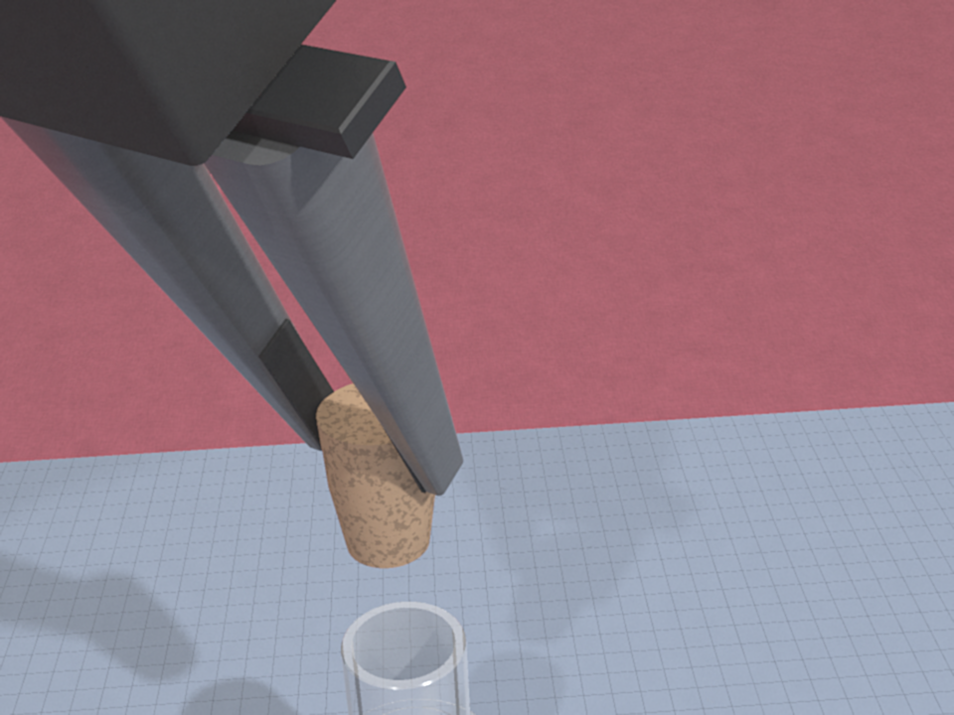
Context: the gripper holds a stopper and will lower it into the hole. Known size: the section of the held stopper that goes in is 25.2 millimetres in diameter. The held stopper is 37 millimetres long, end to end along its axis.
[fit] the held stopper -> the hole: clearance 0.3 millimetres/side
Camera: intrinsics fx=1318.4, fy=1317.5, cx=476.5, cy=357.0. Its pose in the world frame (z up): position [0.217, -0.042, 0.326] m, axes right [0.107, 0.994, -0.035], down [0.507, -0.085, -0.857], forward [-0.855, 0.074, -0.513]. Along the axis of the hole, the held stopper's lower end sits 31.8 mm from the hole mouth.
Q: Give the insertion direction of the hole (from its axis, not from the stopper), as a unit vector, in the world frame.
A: [0.00, 0.00, -1.00]

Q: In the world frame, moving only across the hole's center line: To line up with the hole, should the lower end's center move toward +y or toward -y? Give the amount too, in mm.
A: 1.5 mm +y

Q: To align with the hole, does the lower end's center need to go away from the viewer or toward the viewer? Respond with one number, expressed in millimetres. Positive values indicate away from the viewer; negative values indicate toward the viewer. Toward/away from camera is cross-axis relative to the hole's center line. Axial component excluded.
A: -0.5

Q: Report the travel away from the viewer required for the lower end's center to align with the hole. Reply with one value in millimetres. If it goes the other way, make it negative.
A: -0.5

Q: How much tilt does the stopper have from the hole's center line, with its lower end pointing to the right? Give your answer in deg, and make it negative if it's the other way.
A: 0

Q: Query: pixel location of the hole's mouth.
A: (403, 642)

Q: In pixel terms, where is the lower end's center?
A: (388, 541)

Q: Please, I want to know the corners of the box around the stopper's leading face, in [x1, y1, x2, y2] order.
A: [346, 515, 429, 568]

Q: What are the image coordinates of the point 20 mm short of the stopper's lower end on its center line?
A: (382, 472)

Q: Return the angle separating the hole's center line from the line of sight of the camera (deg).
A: 47

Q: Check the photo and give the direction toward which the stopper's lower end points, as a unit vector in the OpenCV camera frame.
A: [0.04, 0.86, 0.51]

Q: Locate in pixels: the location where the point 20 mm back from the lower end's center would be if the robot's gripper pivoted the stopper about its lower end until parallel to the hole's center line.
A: (382, 472)

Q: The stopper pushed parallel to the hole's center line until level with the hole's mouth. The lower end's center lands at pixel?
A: (397, 641)
